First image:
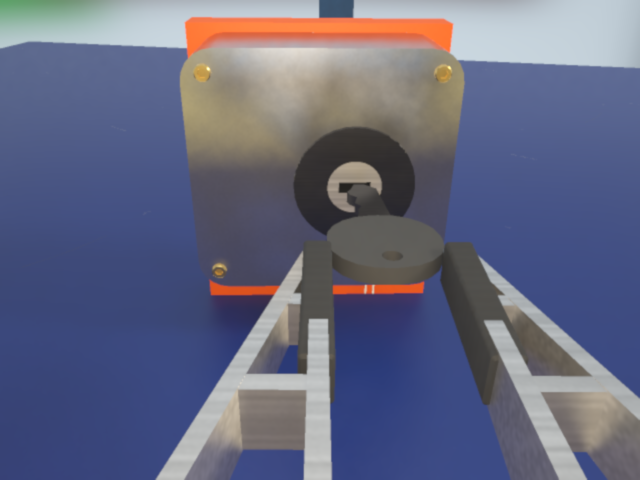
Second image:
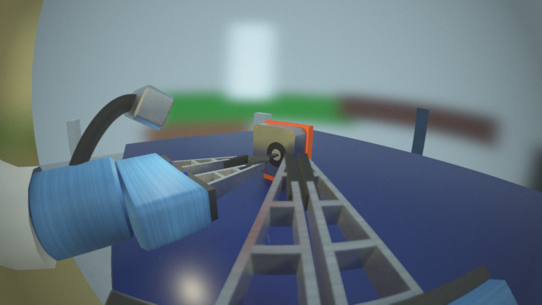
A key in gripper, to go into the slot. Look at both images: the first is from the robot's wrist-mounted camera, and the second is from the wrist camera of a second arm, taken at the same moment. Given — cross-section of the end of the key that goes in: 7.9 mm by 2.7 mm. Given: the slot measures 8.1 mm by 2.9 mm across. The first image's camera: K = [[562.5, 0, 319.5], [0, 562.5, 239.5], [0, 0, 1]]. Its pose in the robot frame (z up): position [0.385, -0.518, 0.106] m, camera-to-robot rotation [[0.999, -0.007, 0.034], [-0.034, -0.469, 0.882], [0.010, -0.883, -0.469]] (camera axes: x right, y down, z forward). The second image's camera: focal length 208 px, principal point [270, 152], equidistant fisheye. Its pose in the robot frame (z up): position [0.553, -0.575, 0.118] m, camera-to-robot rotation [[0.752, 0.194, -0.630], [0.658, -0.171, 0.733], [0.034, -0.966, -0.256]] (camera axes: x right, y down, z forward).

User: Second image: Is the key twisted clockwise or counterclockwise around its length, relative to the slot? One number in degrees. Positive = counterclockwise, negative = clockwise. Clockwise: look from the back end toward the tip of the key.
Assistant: 0
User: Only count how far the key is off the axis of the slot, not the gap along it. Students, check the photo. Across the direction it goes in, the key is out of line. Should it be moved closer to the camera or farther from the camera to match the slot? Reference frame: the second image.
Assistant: Farther
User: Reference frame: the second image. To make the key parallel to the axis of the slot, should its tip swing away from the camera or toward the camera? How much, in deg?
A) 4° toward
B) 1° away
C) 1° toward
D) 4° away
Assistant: A
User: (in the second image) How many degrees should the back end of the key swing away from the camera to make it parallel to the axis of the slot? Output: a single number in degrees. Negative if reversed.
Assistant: 4
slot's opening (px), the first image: [354, 187]
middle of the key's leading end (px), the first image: [358, 189]
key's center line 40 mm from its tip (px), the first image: [393, 267]
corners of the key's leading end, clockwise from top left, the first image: [353, 184], [363, 184], [362, 194], [353, 194]
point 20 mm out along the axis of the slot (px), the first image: [362, 221]
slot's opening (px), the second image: [276, 154]
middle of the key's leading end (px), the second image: [275, 154]
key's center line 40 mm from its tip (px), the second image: [253, 161]
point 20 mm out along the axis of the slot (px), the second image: [265, 157]
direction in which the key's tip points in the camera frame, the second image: [0.60, -0.17, 0.78]
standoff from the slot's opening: 2 mm
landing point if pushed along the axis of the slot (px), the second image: [276, 154]
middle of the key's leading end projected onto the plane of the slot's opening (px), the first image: [357, 186]
